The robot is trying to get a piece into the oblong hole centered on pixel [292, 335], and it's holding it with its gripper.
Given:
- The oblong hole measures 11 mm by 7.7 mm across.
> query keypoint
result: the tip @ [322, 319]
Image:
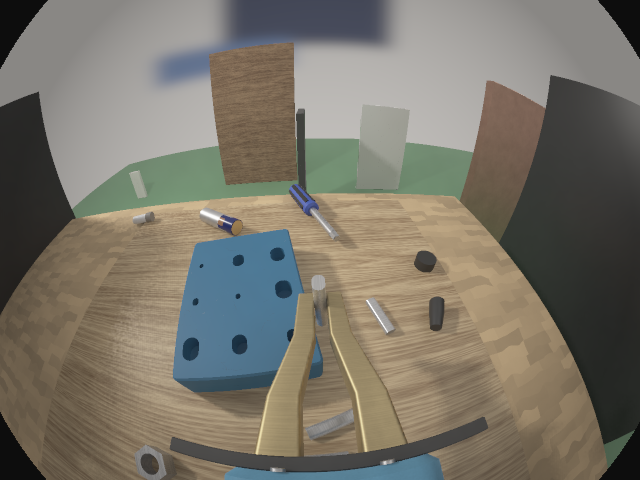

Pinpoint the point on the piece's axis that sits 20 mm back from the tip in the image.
[320, 300]
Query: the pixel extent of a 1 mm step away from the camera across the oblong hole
1.3
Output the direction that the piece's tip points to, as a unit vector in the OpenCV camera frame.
[0.05, 0.76, 0.64]
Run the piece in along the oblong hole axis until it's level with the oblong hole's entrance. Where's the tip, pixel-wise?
[321, 332]
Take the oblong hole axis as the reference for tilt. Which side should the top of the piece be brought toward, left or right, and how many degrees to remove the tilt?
Right, 3°
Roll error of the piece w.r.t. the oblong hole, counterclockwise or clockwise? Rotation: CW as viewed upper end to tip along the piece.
clockwise
